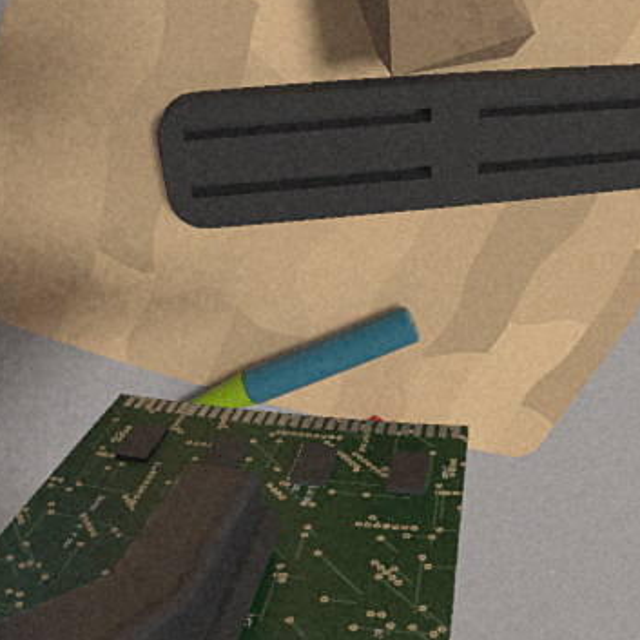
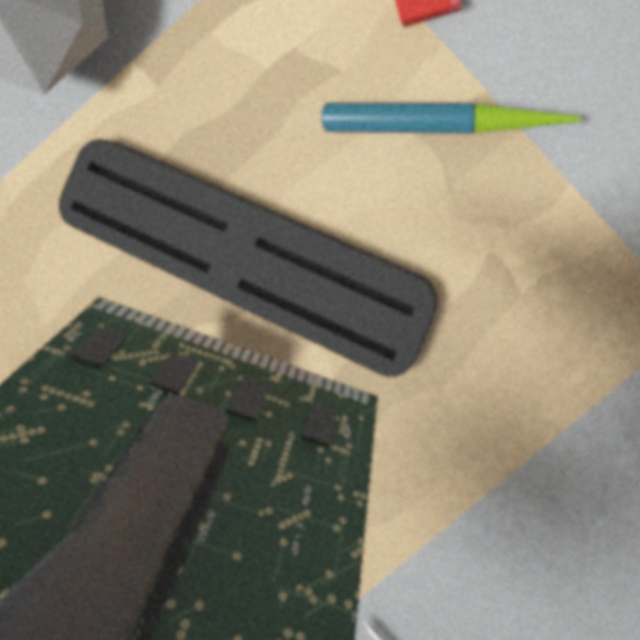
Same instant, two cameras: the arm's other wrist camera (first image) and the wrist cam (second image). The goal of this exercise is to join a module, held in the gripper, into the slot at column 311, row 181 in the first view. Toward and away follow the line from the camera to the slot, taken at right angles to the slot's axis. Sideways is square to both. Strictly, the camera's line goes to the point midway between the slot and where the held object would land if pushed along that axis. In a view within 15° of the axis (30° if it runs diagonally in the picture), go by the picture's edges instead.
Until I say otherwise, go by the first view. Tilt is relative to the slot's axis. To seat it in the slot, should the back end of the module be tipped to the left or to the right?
right

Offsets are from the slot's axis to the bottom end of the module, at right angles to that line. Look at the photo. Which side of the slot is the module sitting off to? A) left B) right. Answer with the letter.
A

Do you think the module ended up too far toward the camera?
Yes

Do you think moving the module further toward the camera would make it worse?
Yes

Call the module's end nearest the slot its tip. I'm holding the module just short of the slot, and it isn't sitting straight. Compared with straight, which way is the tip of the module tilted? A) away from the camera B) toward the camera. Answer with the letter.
A

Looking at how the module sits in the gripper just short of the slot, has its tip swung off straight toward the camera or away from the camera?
Its tip has swung 14° away from the camera.
